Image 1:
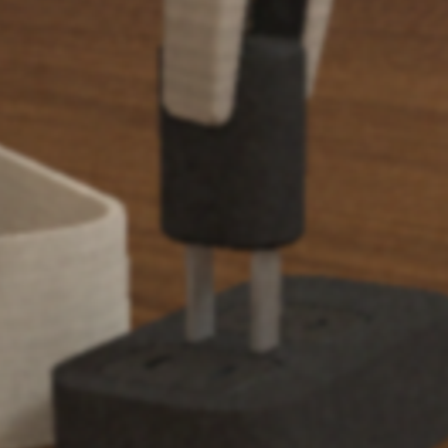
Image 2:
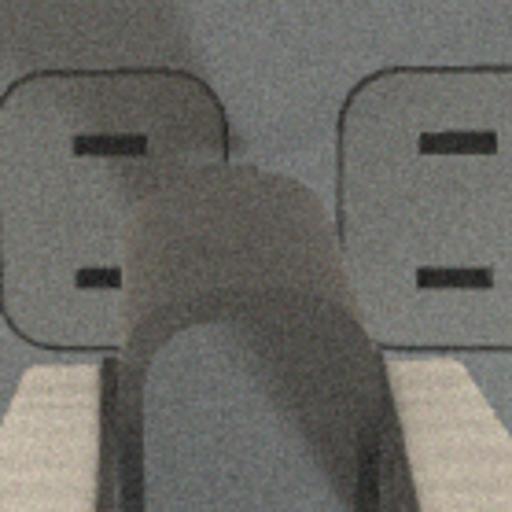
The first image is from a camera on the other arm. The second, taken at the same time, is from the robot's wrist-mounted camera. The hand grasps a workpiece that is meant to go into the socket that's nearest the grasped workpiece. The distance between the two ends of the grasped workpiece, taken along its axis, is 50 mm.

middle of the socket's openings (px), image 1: (189, 367)
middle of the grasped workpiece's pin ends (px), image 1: (232, 344)
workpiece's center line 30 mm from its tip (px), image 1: (232, 166)
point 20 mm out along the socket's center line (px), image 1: (185, 247)
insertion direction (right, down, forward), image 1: [0.00, 0.96, 0.29]
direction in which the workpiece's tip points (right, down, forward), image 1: [-0.02, 0.97, 0.25]
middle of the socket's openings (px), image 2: (111, 212)
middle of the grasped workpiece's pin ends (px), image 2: (221, 238)
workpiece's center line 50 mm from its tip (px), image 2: (250, 462)
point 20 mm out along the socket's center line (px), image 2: (95, 281)
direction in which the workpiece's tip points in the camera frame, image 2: [0.01, -0.24, 0.97]
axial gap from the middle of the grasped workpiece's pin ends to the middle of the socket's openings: 1 mm
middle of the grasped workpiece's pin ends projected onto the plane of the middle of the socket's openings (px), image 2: (221, 234)
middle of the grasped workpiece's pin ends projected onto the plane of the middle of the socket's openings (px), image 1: (232, 353)

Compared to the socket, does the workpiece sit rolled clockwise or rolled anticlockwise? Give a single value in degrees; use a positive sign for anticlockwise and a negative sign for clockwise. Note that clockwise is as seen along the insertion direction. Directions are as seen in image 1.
0

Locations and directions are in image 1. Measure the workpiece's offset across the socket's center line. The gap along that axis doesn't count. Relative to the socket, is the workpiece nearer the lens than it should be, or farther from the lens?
Farther

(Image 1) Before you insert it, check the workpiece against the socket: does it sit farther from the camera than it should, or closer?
Farther

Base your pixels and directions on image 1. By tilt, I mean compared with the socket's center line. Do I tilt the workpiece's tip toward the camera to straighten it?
No.

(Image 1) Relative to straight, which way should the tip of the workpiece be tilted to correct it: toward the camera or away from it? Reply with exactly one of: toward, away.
away

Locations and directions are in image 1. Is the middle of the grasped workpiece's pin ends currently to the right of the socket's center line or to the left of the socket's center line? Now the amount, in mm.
right, 7 mm

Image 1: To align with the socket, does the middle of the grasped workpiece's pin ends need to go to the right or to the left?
left

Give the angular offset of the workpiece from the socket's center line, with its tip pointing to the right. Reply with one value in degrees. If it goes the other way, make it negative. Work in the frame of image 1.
-1

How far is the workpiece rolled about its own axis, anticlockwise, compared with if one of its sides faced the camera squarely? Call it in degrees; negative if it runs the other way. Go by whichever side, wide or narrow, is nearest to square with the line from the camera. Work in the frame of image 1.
-32
